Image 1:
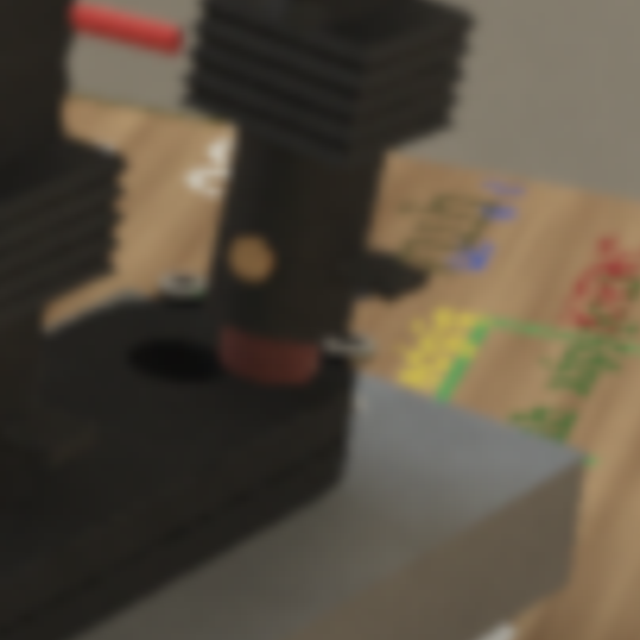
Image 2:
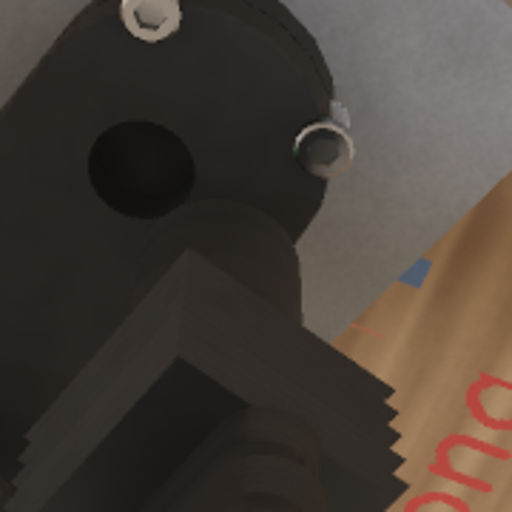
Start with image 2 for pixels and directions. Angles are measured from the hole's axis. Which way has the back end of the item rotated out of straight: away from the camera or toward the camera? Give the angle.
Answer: Toward the camera, 2°

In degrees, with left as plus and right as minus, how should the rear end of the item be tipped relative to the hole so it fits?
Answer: +4°

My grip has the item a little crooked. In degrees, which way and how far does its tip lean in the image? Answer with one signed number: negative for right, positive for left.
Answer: 4°

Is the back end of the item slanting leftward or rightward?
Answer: It slants rightward.

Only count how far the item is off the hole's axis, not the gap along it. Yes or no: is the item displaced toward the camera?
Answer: No

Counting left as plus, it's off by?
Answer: -10.6 mm

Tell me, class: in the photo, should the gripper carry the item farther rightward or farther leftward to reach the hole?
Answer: It should carry it farther leftward.

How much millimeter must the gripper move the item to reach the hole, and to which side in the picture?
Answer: 10.6 mm to the left
